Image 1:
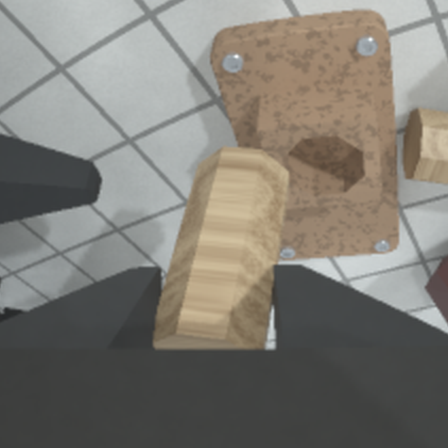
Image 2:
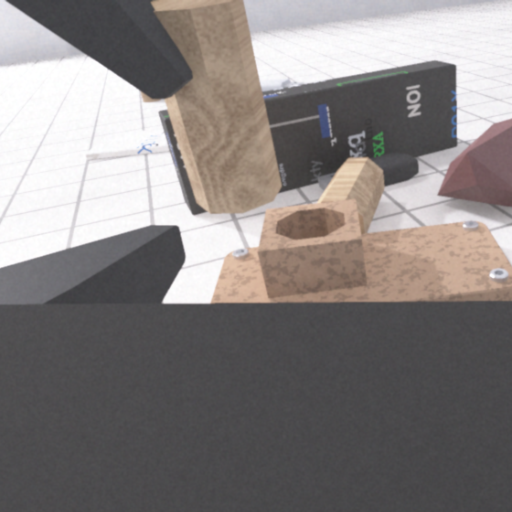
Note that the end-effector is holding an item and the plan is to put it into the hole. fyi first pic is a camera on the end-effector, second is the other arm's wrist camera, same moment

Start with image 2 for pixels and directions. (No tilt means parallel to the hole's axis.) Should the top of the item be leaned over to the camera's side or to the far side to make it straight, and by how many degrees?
To the far side, 4 degrees.
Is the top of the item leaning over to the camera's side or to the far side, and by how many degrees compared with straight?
To the camera's side, 4 degrees.
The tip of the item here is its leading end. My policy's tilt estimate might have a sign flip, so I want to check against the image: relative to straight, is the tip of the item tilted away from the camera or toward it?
The tip is tilted away from the camera.
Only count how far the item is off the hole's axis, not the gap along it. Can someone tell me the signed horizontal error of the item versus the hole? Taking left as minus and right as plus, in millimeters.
-16.0 mm
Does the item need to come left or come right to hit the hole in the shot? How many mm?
Right, 16.0 mm
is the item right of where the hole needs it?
no
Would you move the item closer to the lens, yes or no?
No
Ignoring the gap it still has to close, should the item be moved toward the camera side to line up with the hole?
No
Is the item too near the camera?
Yes
